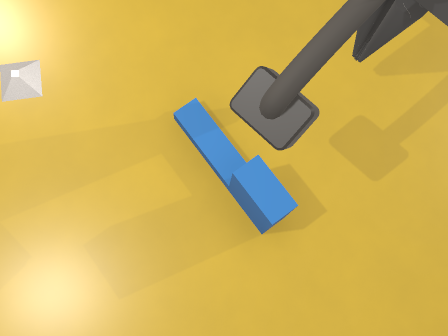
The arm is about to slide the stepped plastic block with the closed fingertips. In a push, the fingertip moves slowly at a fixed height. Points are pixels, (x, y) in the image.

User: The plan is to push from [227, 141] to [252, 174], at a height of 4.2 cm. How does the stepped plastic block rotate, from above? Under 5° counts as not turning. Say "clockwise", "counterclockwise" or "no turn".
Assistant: no turn
